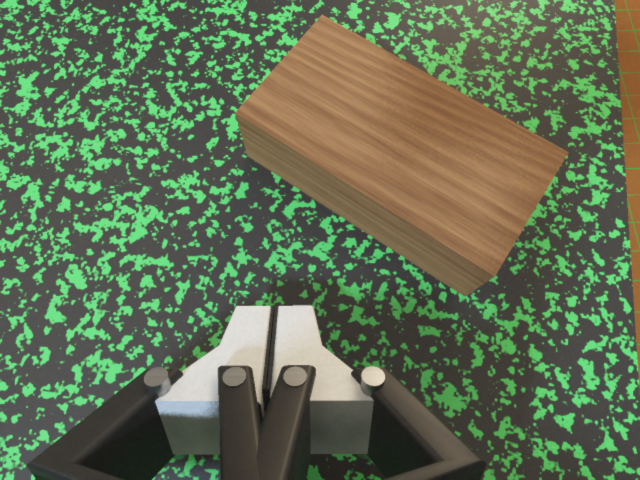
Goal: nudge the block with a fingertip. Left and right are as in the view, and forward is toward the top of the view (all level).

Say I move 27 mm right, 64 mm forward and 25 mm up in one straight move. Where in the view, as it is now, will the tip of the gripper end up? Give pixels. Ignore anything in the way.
(389, 52)

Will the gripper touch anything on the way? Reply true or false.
true

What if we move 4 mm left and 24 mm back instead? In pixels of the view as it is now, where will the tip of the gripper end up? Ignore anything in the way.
(255, 439)
